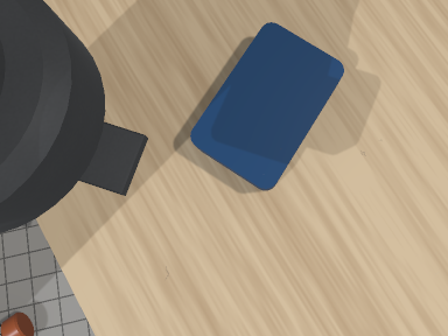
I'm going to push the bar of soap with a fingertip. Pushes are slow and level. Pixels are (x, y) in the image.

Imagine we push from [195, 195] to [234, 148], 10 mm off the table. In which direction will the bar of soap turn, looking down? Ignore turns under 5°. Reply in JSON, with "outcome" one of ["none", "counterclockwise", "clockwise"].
{"outcome": "none"}

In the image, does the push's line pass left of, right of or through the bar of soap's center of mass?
Through it
